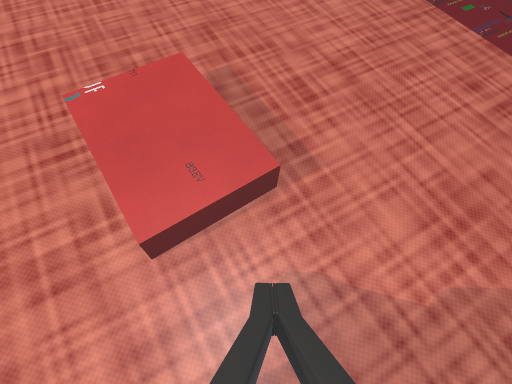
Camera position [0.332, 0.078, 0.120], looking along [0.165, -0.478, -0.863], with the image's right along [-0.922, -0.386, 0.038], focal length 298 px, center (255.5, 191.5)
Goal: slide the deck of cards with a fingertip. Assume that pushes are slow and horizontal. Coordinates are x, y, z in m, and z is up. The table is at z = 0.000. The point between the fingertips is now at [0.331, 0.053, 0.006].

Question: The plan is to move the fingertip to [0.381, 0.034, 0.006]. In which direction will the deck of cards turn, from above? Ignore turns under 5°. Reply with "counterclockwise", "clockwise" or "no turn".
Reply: clockwise

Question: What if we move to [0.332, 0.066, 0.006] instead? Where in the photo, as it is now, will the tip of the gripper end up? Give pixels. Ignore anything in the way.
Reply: [256, 329]

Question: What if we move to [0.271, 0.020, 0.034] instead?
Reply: [501, 252]

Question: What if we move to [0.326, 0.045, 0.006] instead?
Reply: [292, 280]

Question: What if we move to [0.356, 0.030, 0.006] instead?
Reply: [237, 217]
